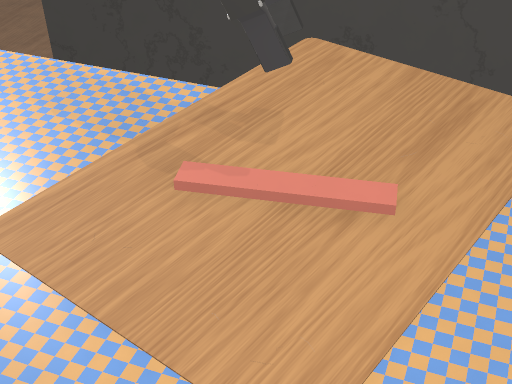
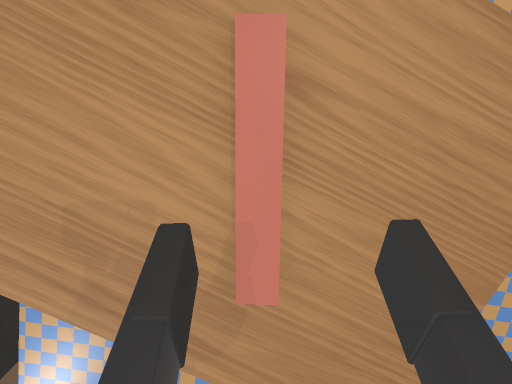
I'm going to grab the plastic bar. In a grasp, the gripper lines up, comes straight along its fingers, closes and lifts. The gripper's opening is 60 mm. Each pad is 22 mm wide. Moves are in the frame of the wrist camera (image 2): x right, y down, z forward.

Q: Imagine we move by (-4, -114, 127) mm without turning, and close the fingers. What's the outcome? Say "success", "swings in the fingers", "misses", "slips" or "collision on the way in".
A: success

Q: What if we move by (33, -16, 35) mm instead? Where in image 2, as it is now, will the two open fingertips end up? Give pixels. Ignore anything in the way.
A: (286, 198) and (426, 195)

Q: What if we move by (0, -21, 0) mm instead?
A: (194, 184) and (380, 181)

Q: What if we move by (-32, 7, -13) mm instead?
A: (70, 282) and (283, 279)

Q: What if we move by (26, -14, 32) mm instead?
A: (271, 204) and (414, 201)
